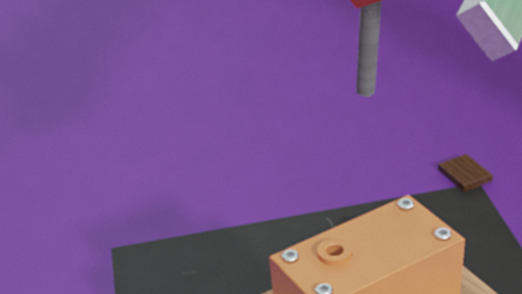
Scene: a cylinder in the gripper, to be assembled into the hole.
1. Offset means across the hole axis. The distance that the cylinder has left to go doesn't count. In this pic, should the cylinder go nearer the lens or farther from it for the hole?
Farther
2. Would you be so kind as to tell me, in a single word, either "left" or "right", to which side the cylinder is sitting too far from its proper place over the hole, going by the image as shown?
right
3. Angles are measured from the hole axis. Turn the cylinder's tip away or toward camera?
toward
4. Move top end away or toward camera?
away
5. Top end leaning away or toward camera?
toward
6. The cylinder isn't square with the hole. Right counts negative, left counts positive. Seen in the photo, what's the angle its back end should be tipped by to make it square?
3°
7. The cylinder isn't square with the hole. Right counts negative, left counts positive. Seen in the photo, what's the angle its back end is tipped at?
-3°
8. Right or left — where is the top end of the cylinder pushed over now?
It is pushed over to the right.
